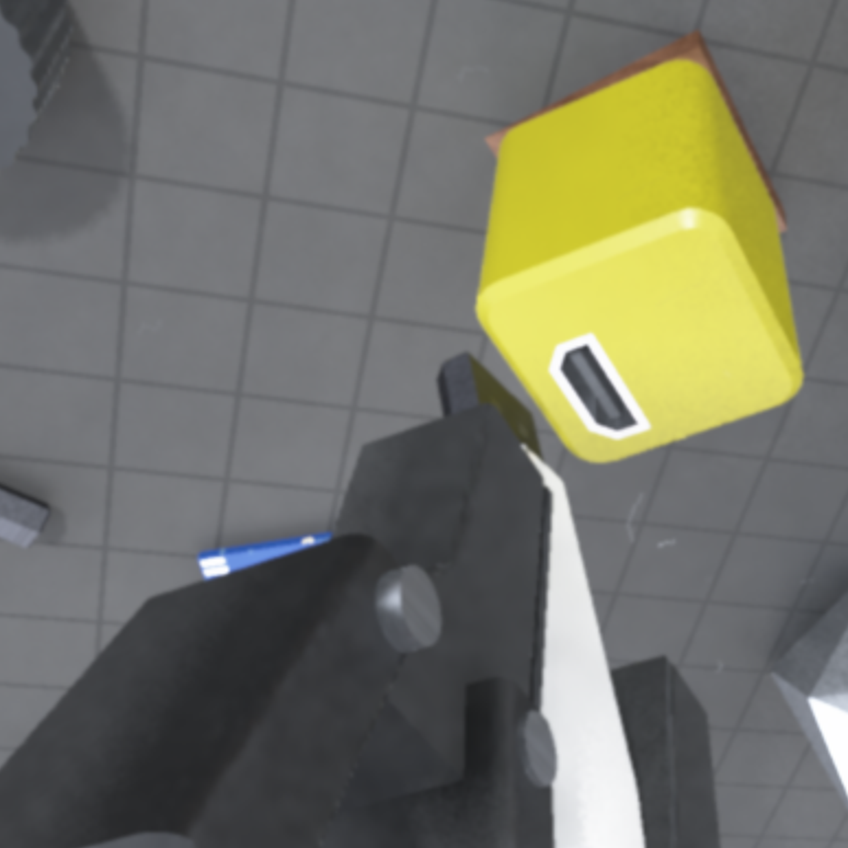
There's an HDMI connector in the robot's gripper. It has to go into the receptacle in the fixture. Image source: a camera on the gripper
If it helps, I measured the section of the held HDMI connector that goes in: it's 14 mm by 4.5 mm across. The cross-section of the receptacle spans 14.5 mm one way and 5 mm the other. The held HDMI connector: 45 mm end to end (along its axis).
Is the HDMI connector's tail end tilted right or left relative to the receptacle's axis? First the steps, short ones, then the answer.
Tip at [480, 390]
30 mm back along its center line: [541, 684]
If it were straight, that would be at [447, 644]
The difference has a component of 95.0 px right
At about 12.35 px/mm, that's 95.0 / 12.35 = 7.7 mm
Its tail end leans asin(7.7 / 30) = 15° that way, so its tip points left
So: right
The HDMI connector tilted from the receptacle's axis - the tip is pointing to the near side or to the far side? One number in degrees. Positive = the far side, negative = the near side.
-14
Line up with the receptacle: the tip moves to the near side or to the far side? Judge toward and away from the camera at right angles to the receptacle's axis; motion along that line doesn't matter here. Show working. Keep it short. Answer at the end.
Tip at [480, 390], receptacle at [595, 391]
Gap along the axis ≈ 21.9 mm
Pushed straight in, it lands at [497, 258]
Its miss has a component of 125.4 px to the near side
Scale that way ≈ 6.73 px/mm
Offset = 125.4 / 6.73 = 18.6 mm
So: far side
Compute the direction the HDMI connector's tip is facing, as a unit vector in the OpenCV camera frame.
[-0.23, -0.79, 0.57]
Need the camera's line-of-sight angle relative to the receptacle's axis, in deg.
42°
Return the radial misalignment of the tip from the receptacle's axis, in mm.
22.3 mm
